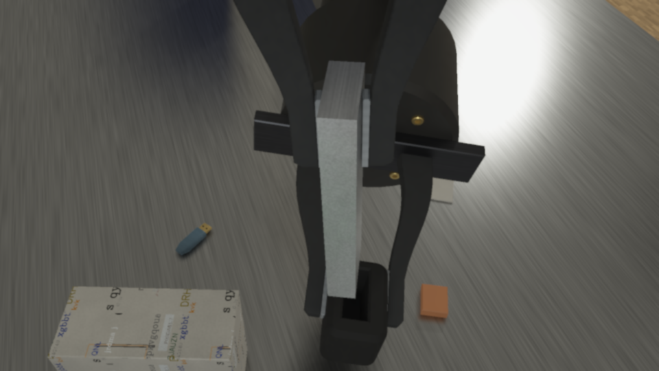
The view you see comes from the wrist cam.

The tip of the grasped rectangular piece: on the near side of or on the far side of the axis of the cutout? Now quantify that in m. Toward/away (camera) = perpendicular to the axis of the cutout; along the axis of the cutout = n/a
0.0080 m to the near side
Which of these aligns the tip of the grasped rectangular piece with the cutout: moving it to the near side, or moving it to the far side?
far side
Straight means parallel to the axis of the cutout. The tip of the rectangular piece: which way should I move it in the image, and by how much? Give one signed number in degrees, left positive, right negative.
9°
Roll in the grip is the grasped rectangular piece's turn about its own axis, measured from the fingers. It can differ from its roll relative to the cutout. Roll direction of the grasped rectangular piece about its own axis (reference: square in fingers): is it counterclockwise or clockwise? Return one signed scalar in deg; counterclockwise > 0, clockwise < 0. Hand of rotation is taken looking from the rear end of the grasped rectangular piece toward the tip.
-7
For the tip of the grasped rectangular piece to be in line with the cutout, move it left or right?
right
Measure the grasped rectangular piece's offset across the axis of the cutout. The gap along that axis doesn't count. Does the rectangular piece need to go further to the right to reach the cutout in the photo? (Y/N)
Y
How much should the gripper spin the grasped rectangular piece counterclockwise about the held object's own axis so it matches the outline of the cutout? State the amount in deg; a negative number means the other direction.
3
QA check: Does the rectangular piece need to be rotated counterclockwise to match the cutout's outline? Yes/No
Yes
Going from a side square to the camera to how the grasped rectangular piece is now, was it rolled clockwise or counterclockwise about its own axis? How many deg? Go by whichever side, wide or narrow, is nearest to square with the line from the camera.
7 degrees clockwise
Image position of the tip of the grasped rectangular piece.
(345, 269)
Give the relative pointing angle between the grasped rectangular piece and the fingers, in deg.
0
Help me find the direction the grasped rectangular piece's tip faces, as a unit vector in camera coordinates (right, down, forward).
[0.03, 0.67, 0.74]
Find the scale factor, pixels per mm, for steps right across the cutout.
2.9
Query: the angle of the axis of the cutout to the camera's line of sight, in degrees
32
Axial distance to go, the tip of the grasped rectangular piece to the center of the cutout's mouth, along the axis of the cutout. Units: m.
0.0235 m
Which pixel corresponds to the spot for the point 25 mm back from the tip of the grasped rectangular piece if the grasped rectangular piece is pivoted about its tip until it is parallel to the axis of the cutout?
(359, 219)
